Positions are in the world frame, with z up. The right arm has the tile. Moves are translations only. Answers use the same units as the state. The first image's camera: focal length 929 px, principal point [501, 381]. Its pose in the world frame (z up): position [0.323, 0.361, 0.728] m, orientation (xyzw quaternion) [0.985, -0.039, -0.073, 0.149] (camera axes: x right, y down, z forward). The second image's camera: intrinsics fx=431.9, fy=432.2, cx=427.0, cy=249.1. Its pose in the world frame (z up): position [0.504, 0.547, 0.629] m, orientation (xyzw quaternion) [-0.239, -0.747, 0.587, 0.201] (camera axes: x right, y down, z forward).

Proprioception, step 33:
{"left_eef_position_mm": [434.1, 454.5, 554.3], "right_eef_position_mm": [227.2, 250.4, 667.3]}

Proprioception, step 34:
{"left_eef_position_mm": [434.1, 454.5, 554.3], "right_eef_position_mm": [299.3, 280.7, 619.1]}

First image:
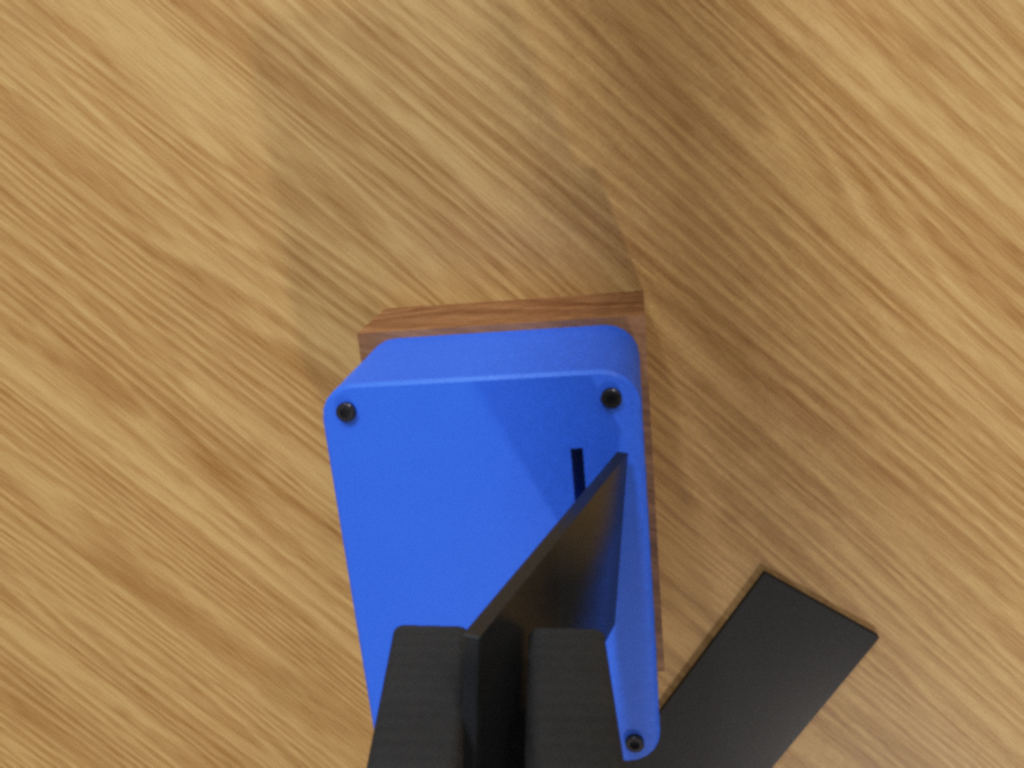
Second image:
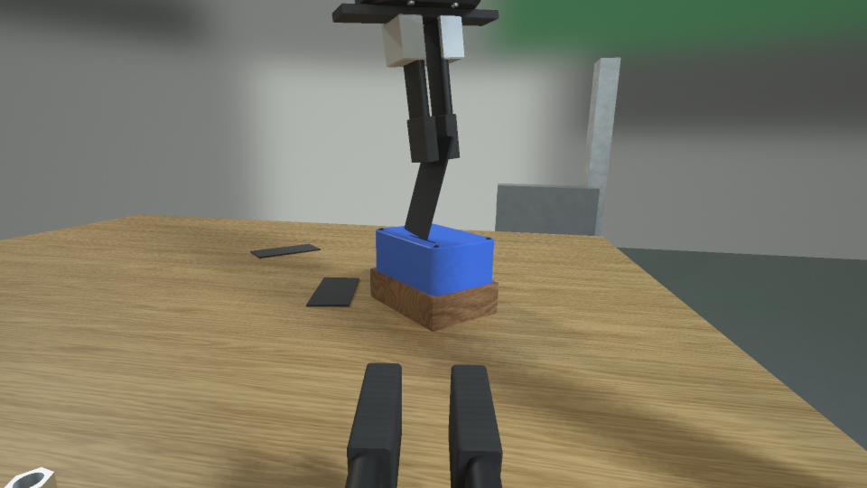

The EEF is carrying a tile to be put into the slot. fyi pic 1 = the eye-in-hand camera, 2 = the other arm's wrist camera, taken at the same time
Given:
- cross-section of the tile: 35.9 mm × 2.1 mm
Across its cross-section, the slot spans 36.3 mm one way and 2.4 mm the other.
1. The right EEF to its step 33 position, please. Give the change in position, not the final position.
[-72.1, -30.3, 48.2]

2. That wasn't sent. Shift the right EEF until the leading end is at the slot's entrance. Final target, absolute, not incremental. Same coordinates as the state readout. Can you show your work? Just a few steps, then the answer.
Now at [299.3, 280.7, 619.1]
Move by [-6.7, -0.3, -4.0]
x: 299.3 - 6.7 = 292.6
y: 280.7 - 0.3 = 280.4
z: 619.1 - 4.0 = 615.1
Final answer: [292.6, 280.4, 615.1]
